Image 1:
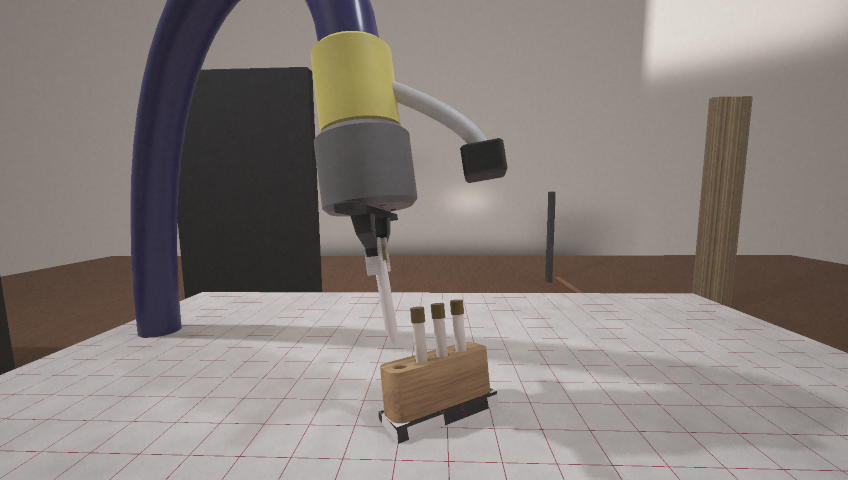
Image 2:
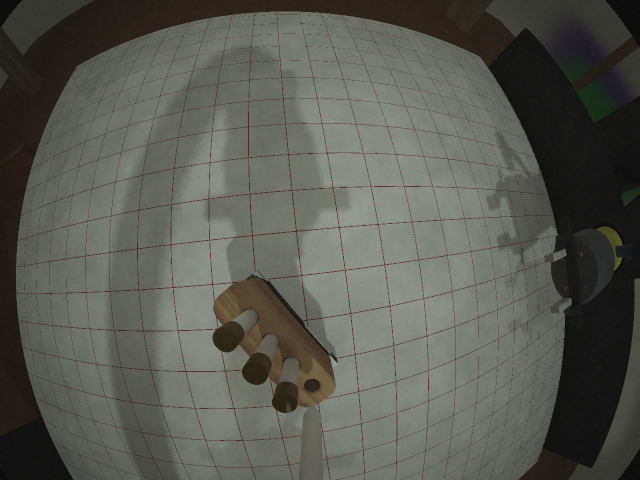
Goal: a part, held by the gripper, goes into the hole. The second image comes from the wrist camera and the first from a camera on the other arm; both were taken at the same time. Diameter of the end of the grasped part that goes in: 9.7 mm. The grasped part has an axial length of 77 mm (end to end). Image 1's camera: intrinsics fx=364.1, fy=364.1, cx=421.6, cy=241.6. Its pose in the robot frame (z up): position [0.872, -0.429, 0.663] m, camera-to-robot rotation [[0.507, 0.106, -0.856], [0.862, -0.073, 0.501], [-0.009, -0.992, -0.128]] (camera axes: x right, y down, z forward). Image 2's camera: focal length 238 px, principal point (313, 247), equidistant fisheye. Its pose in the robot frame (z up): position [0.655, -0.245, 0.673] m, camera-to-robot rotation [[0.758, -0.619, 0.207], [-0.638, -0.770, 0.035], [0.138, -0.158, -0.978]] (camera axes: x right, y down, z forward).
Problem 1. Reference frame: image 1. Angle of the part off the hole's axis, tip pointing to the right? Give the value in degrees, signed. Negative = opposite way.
4
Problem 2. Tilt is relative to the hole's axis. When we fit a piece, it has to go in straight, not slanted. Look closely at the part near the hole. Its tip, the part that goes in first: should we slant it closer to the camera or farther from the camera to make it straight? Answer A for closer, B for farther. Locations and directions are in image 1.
B
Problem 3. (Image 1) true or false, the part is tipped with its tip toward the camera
true
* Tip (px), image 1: (393, 343)
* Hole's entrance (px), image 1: (400, 366)
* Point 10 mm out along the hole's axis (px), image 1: (399, 353)
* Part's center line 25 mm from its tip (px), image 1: (388, 311)
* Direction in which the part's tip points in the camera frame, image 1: [0.17, 0.98, -0.05]
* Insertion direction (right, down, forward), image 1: [0.09, 1.00, -0.01]
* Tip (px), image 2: (312, 406)
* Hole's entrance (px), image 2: (312, 386)
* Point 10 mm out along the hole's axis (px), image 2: (312, 394)
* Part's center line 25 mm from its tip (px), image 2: (311, 436)
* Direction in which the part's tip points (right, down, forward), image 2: [0.01, -0.03, 1.00]
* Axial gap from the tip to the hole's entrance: 19 mm
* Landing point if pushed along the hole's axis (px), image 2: (312, 390)
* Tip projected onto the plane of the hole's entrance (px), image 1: (395, 366)
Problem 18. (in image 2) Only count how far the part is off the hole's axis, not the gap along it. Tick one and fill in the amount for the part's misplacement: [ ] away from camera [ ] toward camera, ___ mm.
Away from camera, 4 mm
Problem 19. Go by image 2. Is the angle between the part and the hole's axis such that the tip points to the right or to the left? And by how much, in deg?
1° right
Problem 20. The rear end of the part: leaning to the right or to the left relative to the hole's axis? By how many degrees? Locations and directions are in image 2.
1° left
